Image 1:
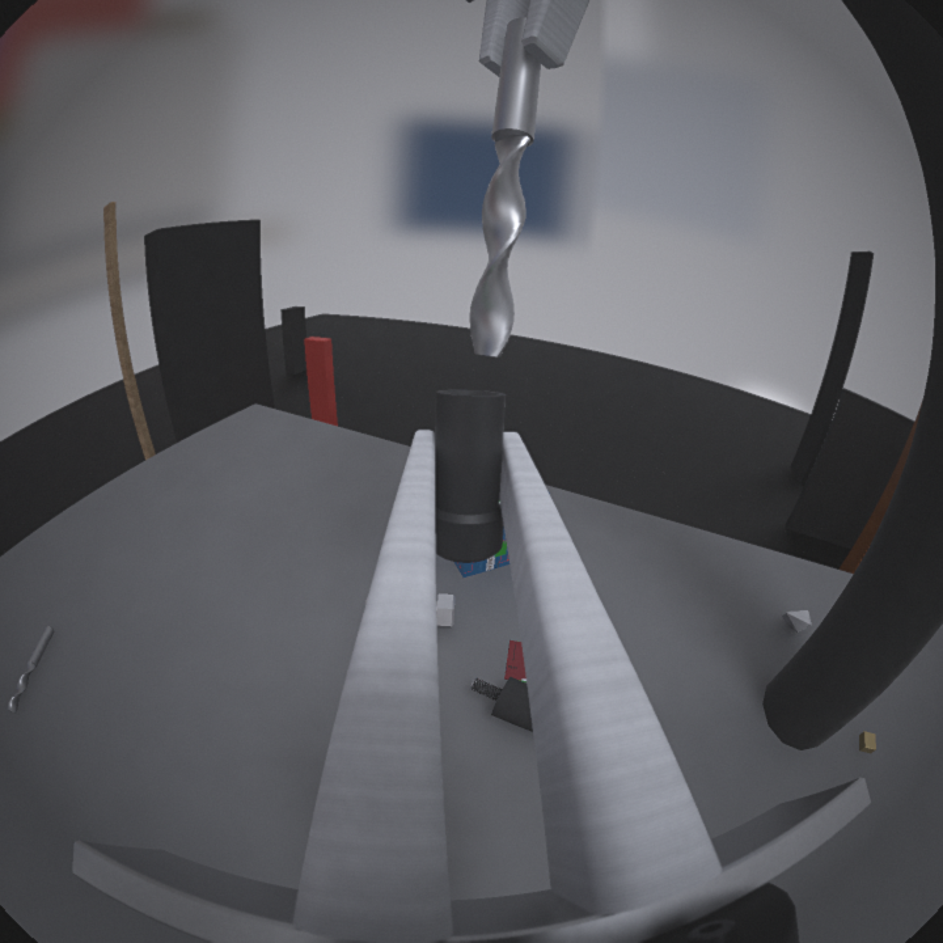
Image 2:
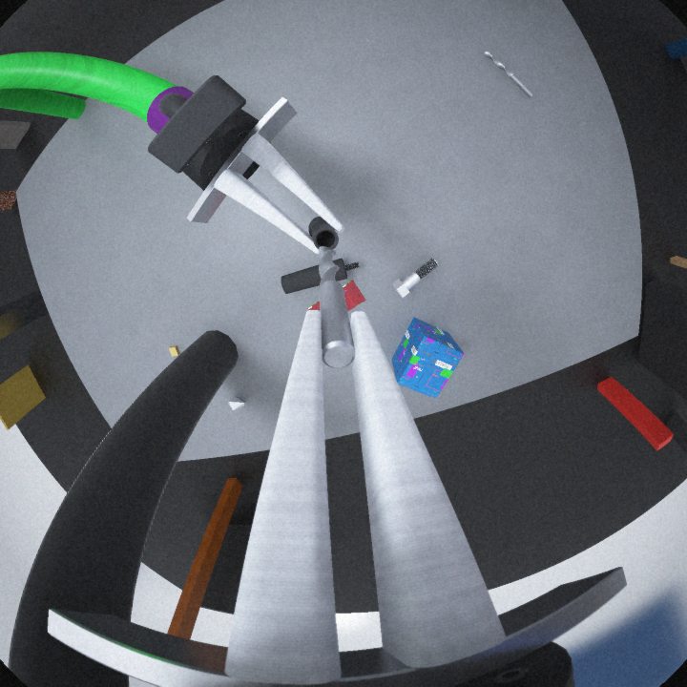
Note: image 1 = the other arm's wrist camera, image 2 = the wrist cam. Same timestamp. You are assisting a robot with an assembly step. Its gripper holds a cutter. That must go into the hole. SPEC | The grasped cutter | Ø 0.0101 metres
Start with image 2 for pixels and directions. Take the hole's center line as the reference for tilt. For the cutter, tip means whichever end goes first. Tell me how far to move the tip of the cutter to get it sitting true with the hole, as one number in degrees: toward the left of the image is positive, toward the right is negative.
4°

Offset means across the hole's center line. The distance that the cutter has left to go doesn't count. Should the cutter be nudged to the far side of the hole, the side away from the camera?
No

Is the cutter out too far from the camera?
Yes

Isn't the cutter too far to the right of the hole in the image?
No

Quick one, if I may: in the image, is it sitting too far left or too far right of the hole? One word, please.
left

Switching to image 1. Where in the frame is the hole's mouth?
[470, 392]

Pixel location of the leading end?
[487, 355]

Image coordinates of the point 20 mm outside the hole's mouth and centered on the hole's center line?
[474, 302]

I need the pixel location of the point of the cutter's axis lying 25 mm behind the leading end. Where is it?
[499, 249]

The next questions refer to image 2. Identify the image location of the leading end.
[327, 251]

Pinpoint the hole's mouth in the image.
[326, 239]

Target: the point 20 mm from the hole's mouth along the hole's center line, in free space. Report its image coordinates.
[329, 248]

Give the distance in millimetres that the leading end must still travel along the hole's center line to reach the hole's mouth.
8.4 mm

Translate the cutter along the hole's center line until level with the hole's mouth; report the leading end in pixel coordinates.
[325, 247]

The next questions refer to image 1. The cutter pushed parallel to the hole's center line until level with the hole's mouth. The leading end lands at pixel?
[485, 392]
